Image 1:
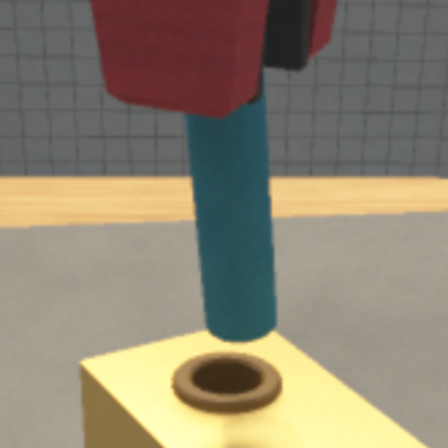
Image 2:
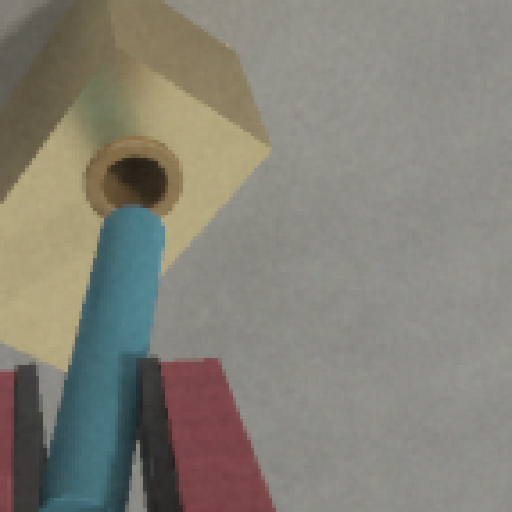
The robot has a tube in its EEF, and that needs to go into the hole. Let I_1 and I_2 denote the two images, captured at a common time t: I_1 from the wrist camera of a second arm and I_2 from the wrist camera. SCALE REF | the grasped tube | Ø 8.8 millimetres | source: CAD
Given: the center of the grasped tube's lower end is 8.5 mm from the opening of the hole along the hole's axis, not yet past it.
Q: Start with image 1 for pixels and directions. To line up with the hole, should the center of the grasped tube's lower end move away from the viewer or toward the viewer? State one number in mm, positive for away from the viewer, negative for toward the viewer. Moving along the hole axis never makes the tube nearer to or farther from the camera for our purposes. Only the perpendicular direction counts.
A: 2
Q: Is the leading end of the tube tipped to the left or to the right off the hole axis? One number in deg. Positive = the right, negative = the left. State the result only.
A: 5
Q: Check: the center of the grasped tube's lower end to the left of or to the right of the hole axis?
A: Right
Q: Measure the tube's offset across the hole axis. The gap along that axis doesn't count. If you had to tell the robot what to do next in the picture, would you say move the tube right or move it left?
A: I'd say move it left.
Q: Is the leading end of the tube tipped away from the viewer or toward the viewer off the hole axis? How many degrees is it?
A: Away, 9°
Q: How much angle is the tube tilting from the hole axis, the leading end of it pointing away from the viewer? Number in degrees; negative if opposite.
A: 9
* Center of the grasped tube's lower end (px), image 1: (241, 321)
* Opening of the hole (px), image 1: (227, 375)
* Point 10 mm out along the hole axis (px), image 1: (228, 304)
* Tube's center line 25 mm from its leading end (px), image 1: (227, 136)
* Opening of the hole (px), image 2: (134, 186)
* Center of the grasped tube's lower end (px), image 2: (133, 233)
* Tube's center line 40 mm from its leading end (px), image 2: (93, 444)
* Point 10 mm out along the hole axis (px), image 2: (140, 225)
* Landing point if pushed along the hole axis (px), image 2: (128, 199)
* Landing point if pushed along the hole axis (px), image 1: (240, 382)
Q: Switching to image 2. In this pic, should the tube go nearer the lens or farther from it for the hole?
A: Nearer
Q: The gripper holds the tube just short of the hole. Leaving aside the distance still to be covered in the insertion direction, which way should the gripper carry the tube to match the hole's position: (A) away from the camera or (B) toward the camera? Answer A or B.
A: B
